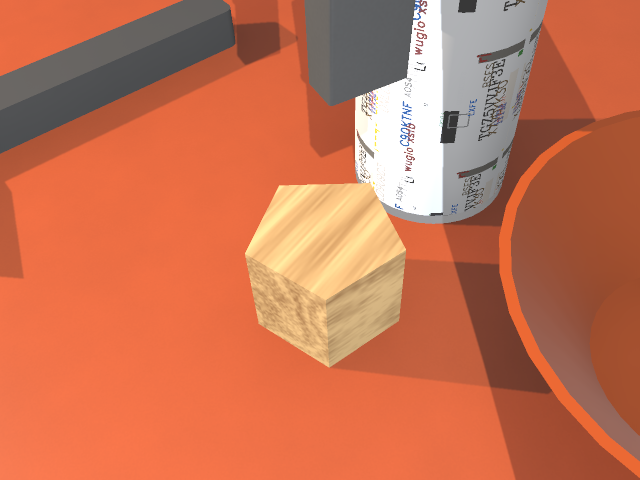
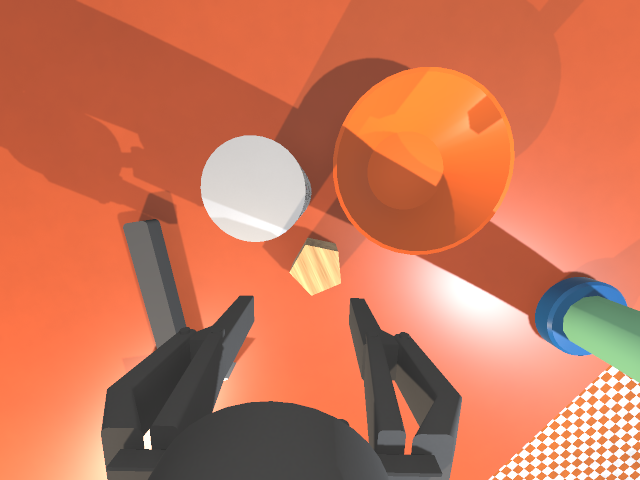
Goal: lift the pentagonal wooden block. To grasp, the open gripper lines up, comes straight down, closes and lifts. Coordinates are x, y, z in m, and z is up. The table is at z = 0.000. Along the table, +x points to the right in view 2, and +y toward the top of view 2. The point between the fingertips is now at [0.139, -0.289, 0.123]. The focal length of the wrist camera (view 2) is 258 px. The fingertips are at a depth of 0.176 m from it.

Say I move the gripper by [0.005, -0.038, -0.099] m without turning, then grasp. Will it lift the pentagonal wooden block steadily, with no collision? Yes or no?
No

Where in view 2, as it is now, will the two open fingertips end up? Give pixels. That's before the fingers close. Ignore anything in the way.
[282, 301] and [342, 303]

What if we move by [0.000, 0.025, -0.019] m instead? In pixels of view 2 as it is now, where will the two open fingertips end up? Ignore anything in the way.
[259, 266] and [347, 268]

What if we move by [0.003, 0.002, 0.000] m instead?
[258, 306] and [353, 308]

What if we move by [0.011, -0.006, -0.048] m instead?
[281, 291] and [355, 293]

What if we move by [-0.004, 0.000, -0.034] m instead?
[259, 290] and [340, 292]

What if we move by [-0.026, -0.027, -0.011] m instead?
[223, 337] and [311, 339]

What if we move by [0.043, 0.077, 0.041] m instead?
[315, 193] and [452, 196]

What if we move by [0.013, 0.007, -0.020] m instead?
[277, 288] and [363, 291]

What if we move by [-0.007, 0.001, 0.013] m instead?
[238, 316] and [341, 319]
